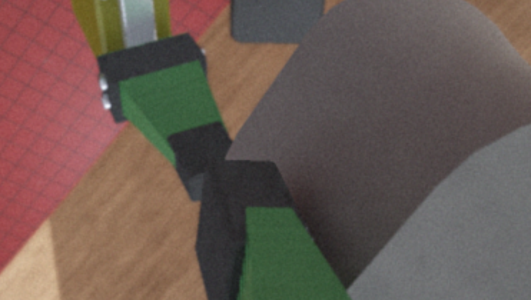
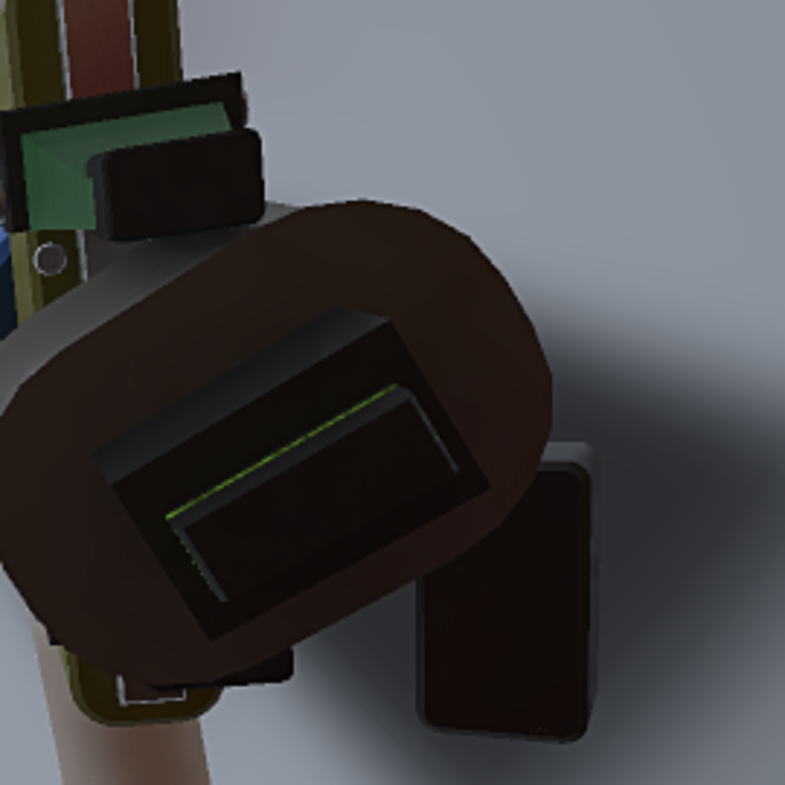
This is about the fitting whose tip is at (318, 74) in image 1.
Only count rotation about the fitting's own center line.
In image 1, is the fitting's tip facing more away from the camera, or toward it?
Away
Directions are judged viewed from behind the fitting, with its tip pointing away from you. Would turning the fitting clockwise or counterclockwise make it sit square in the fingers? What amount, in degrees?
26 deg counterclockwise
